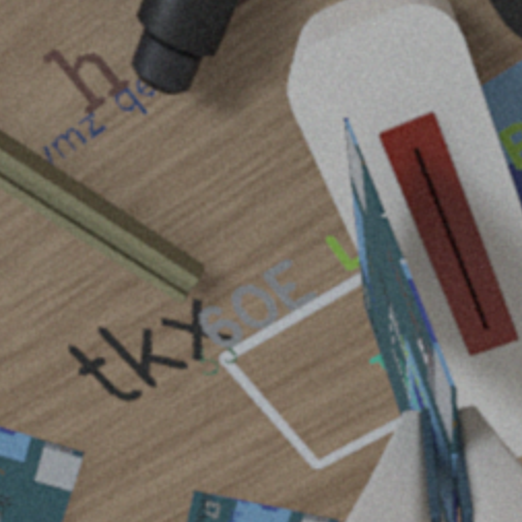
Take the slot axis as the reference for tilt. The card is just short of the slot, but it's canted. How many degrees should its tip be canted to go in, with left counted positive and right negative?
-11°

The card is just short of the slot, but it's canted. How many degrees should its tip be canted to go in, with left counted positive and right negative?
-11°

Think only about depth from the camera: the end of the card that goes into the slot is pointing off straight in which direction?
Toward the camera

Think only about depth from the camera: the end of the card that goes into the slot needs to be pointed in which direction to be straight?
Away from the camera

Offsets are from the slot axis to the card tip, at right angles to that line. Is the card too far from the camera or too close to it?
Too close to the camera, by 14.3 mm.

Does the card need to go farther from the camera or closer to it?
Farther from the camera, by 14.3 mm.

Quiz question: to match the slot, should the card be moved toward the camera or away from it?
Away from it

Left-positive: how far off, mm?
23.4 mm

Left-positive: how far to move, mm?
-23.4 mm

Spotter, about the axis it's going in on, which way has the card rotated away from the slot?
Clockwise
